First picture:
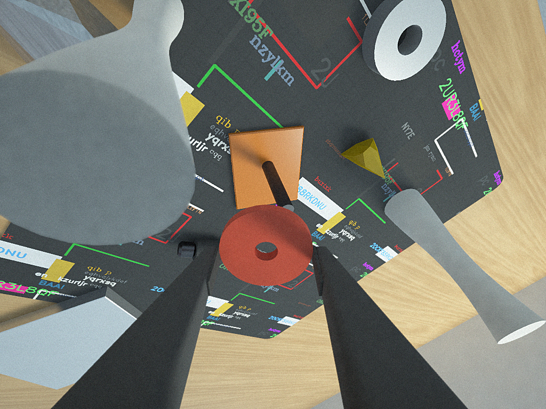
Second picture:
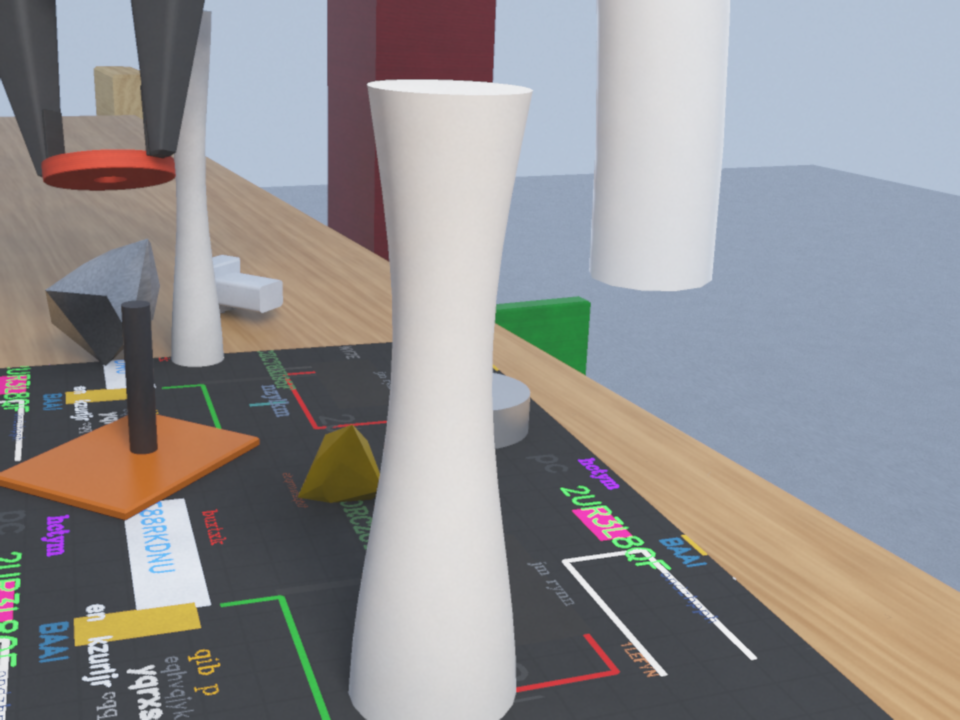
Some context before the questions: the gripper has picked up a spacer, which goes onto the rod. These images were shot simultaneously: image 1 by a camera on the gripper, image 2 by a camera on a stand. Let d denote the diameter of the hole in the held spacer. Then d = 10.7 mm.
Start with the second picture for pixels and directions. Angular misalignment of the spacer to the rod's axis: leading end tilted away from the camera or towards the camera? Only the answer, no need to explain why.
towards
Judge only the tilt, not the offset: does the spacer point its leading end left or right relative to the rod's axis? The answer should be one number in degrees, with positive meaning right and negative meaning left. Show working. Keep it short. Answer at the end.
Leading end at (110, 179)
10 mm back along its center line: (107, 149)
If it were straight, that would be at (108, 149)
The difference has a component of 0.9 px left
At about 3.18 px/mm, that's 0.9 / 3.18 = 0.3 mm
Its tail end leans asin(0.3 / 10) = 2° that way, so its leading end points right
Answer: 2
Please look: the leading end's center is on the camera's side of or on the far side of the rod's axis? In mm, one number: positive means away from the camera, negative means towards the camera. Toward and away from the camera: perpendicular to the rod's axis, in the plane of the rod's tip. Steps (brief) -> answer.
The second picture: leading end at (110, 179), rod at (135, 304)
The first picture: leading end at (266, 243), rod at (287, 210)
Let g be the gap along the axis, d the offset away from the second picture's camera, and s the offset to the right in the second picture
s ≈ -5.5 mm
In the second picture it looks 41.5 mm out along the axis: 0.97 g + 0.26 d = 41.5
In the first picture it looks 10.6 mm out along the axis: 0.72 g - 0.64 d - 0.26 s = 10.6
Solving: g = 35.8 mm, d = 26.0 mm
Answer: 26.0
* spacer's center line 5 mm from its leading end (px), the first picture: (266, 250)
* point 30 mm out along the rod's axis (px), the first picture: (302, 247)
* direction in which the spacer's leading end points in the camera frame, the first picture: [0.00, -0.47, 0.88]
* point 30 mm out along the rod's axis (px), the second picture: (130, 211)
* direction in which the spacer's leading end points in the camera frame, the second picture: [0.09, 1.00, 0.00]
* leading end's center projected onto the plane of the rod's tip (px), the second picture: (117, 284)
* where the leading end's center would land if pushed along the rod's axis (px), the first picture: (251, 196)
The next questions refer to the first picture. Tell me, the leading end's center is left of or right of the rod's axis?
left
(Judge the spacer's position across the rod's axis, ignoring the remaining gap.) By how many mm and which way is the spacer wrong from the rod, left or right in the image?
16.5 mm left
